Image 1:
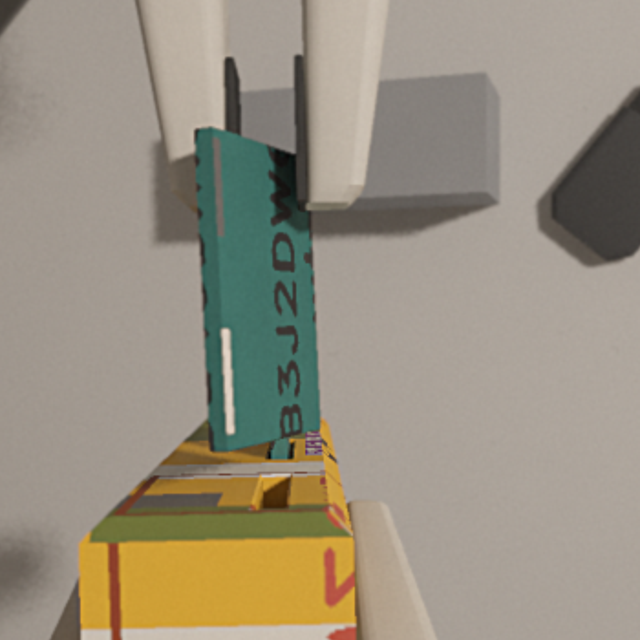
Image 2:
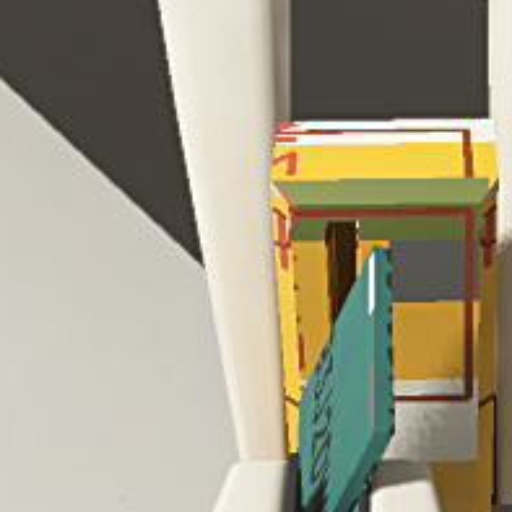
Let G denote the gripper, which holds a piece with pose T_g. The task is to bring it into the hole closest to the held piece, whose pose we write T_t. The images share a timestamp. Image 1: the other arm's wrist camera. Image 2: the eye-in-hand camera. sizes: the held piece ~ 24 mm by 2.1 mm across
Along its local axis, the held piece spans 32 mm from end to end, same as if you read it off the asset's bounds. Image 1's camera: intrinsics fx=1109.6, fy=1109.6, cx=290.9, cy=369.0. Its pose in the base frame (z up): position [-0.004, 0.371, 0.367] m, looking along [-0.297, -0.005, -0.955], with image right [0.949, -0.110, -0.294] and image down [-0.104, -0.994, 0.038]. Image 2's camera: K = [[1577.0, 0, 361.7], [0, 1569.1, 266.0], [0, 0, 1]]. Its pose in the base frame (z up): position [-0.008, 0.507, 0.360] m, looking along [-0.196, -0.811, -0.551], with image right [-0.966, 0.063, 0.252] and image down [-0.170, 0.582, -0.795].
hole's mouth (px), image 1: (273,489)
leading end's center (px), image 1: (270,440)
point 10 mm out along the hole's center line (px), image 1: (270,399)
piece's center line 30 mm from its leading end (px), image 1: (257,162)
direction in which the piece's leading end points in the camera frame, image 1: [0.05, 1.00, 0.03]
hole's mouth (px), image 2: (345,311)
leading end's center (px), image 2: (343,325)
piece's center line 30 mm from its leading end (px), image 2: (340,502)
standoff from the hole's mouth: 5.8 mm
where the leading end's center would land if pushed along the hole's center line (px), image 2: (345,296)
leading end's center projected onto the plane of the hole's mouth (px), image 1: (271,492)
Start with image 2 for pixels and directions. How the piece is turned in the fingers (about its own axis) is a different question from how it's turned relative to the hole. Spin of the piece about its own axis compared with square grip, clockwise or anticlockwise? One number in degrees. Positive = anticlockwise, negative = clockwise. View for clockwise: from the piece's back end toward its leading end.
-23
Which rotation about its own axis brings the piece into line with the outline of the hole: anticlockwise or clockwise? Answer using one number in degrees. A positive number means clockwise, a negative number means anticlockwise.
-23
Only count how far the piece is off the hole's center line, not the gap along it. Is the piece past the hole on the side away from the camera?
No
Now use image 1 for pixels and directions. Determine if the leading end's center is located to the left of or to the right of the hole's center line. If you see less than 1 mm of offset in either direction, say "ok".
ok
